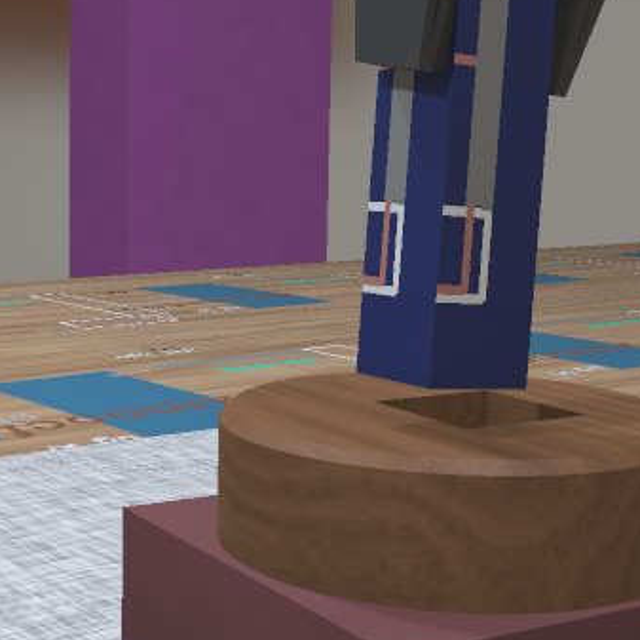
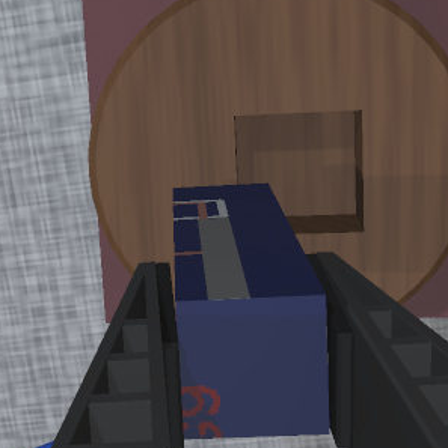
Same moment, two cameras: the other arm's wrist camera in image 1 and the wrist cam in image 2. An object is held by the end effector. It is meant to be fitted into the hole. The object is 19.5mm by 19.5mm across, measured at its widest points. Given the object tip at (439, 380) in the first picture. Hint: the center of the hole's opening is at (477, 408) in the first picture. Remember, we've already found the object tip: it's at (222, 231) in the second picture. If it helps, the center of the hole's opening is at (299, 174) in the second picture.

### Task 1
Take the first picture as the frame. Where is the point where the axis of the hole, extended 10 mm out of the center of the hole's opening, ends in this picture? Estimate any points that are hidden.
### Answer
(479, 351)
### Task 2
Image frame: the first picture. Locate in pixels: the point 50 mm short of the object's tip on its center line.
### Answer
(463, 71)
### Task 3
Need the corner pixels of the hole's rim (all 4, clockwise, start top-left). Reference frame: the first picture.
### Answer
(373, 401), (487, 390), (586, 415), (466, 429)
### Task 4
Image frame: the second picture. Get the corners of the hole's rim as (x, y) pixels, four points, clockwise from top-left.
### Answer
(233, 115), (362, 109), (363, 232), (239, 235)
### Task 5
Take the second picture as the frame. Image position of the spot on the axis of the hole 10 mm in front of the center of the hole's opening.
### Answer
(302, 184)
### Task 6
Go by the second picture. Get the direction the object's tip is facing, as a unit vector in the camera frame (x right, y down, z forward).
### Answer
[0.06, -0.18, 0.98]
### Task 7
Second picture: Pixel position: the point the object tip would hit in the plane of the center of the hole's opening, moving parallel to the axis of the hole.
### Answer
(223, 221)
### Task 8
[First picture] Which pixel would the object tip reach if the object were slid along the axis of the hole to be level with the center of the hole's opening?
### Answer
(438, 427)
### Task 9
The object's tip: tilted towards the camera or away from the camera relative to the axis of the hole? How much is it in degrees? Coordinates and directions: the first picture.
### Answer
towards, 4°
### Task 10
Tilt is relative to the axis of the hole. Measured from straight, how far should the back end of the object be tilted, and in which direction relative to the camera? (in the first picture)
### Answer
4°, toward the camera
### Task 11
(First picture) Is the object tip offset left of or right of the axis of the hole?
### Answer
left
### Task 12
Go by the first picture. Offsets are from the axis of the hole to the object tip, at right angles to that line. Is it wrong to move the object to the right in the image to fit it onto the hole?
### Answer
No
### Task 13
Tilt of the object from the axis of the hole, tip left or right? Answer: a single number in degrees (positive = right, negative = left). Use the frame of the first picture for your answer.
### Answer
-3
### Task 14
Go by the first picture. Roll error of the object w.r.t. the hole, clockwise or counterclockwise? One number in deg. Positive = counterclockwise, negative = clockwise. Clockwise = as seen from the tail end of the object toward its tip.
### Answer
0
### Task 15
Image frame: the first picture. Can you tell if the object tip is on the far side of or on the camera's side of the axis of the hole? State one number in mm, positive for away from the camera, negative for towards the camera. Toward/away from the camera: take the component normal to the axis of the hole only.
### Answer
-17.9
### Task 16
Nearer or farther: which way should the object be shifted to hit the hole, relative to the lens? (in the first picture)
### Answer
Farther
